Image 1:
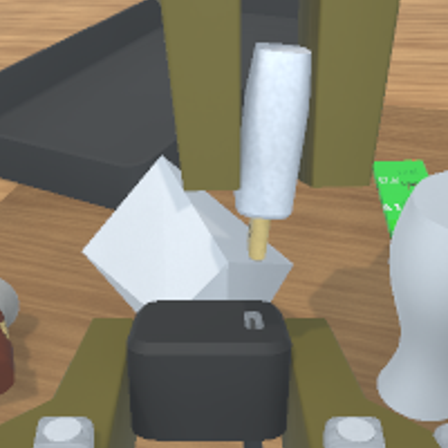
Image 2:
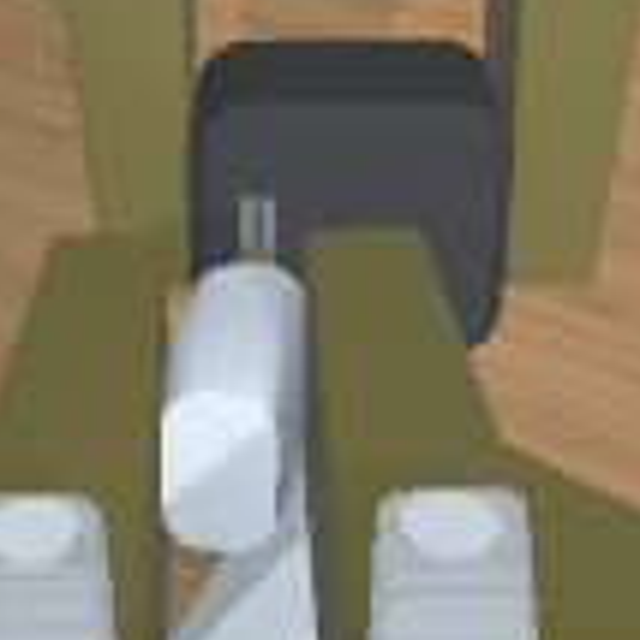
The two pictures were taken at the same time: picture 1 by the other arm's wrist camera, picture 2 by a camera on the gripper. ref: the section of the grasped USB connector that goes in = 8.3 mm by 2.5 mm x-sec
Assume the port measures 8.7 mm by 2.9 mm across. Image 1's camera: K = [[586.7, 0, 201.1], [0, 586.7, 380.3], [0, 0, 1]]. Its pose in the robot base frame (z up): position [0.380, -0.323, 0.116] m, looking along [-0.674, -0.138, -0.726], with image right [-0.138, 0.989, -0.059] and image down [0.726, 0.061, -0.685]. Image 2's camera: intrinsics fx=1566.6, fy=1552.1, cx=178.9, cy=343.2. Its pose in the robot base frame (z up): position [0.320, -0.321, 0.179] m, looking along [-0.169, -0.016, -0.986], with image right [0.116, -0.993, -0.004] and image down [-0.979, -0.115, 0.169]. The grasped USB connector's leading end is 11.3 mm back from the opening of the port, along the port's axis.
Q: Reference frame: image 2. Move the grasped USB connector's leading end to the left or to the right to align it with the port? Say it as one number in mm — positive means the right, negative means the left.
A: 0
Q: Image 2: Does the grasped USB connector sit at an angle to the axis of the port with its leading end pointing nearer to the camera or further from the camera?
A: Further
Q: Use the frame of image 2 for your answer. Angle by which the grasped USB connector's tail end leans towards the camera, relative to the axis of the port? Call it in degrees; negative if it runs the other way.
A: +9.2
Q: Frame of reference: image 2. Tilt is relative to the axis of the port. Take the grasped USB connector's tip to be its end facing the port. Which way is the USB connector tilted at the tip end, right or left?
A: Right
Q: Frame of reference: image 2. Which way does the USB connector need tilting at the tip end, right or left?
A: Left
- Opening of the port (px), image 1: (253, 320)
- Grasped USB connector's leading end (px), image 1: (255, 250)
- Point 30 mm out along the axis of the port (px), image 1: (260, 117)
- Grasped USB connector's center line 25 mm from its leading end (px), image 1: (280, 68)
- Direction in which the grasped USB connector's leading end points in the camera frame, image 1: [-0.08, 0.82, 0.57]
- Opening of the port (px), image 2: (258, 241)
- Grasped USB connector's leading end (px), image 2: (259, 310)
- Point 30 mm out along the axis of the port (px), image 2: (257, 454)
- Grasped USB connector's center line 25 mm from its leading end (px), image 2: (223, 455)
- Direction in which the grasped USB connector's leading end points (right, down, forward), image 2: [0.13, -0.37, 0.92]
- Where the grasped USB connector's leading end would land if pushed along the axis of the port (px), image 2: (259, 241)
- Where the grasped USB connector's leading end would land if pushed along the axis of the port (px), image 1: (253, 320)
